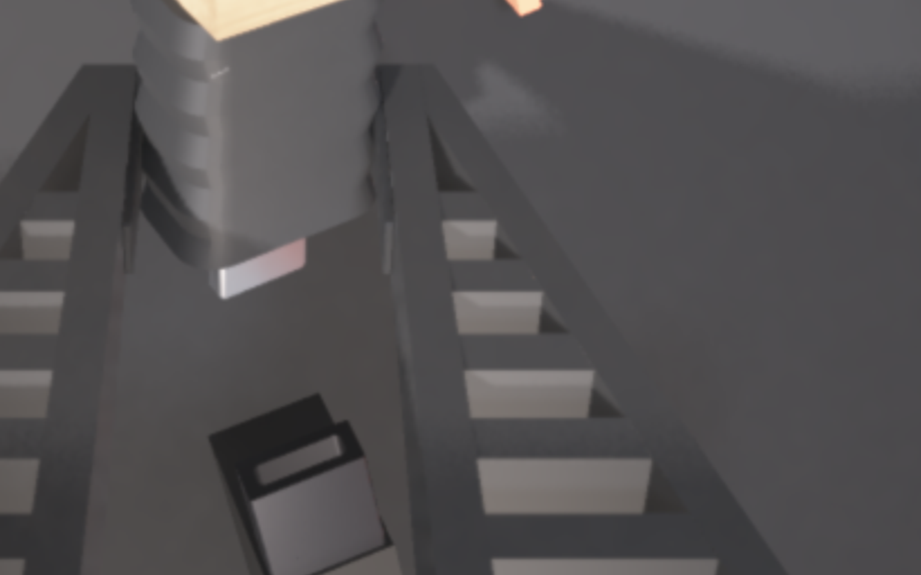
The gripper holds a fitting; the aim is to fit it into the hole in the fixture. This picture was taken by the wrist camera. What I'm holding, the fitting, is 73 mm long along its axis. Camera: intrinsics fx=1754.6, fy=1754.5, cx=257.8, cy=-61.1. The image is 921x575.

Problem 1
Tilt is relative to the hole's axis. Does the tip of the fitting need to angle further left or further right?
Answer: Further right
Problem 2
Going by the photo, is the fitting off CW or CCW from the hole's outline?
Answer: It's off 12° CCW.
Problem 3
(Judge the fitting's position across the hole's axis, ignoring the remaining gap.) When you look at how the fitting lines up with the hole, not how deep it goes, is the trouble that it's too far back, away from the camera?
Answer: No
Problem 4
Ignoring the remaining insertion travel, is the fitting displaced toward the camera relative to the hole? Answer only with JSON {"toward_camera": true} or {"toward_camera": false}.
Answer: {"toward_camera": true}
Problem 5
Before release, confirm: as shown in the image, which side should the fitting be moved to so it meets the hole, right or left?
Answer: Left
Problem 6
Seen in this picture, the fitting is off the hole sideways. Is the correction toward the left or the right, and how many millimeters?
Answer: Toward the left, 1 mm
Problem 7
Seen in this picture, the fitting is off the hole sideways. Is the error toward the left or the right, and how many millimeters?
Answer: Toward the right, 1 mm
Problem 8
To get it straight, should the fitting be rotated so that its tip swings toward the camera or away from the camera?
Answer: Toward the camera
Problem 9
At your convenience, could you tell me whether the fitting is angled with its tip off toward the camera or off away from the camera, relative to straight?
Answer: Away
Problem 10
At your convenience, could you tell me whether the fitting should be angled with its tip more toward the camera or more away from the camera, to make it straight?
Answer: Toward
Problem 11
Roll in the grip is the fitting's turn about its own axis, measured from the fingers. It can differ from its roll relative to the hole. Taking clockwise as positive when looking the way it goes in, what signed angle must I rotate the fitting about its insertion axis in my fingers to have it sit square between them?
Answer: 30°
